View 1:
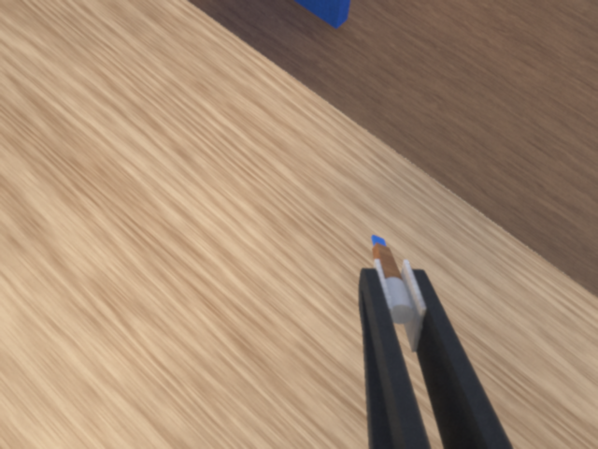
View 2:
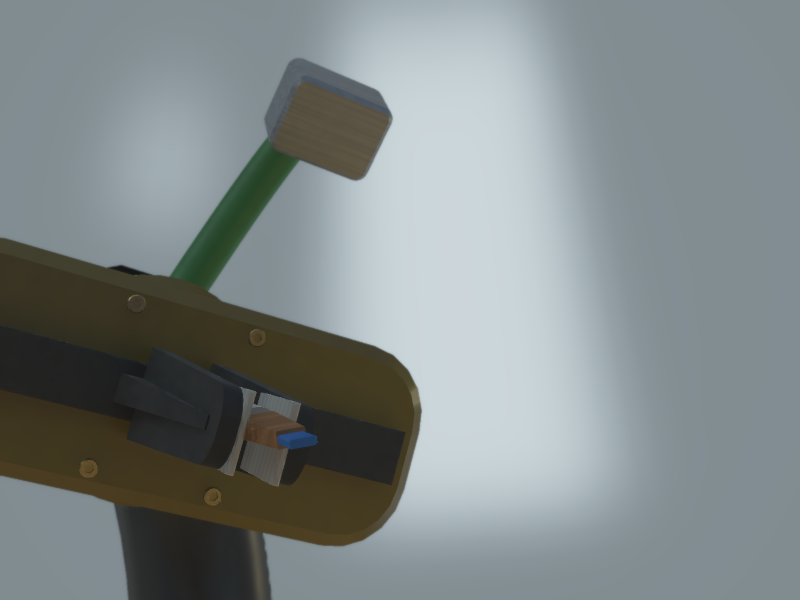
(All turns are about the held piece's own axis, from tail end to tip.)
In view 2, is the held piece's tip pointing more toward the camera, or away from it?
toward
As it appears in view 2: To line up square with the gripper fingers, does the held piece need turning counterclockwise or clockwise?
clockwise
